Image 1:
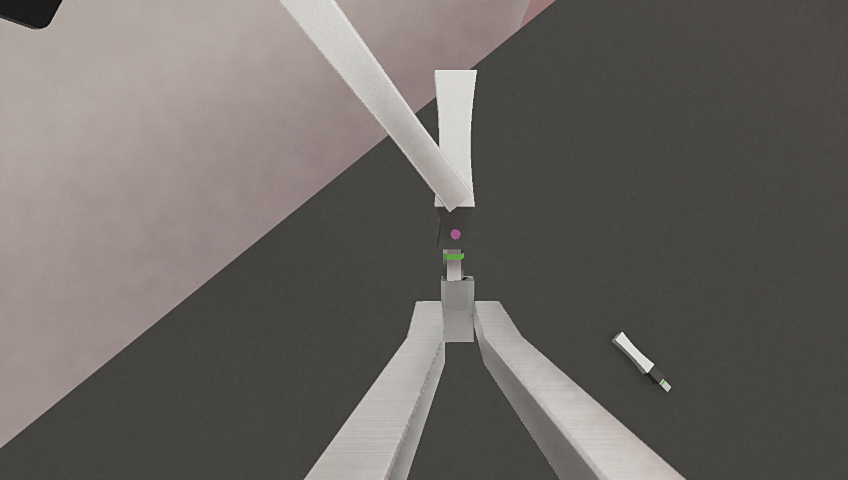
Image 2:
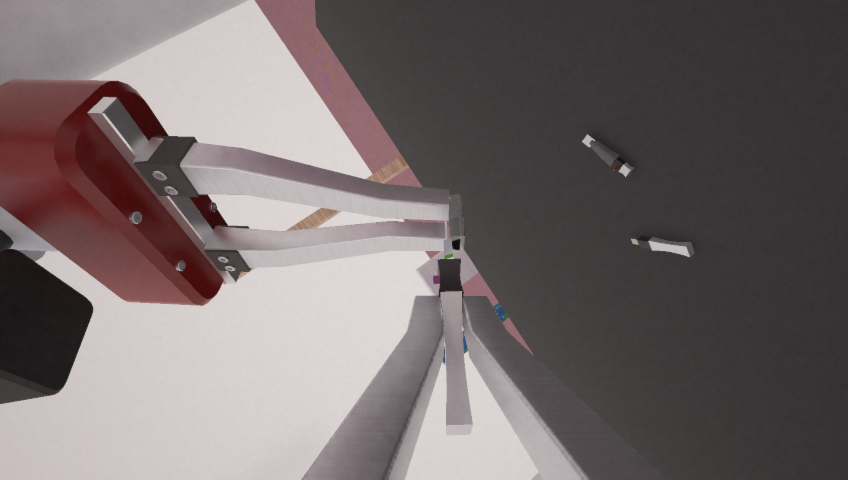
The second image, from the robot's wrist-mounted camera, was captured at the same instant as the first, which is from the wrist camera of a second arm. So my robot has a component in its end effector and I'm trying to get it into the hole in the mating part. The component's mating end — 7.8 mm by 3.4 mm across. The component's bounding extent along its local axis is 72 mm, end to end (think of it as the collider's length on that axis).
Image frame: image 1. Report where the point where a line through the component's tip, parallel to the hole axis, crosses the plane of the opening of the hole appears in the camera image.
x=453, y=280

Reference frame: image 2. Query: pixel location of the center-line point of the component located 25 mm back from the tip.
x=450, y=295

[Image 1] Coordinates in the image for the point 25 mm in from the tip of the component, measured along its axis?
x=453, y=212

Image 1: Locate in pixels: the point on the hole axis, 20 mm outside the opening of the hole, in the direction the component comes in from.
x=457, y=226

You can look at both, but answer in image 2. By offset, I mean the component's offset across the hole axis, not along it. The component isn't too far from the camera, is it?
No, it isn't.

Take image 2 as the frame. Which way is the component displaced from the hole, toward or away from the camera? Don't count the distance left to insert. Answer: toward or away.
toward

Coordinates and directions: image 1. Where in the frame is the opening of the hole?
x=457, y=278

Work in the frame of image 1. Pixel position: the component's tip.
x=453, y=279

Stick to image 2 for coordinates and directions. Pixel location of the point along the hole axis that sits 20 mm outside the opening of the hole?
x=458, y=285

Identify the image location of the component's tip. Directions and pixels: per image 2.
x=447, y=243

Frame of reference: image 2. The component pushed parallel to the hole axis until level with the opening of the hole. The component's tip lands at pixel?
x=447, y=242

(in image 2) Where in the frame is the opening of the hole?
x=455, y=244

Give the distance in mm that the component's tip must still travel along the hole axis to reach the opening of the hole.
0 mm
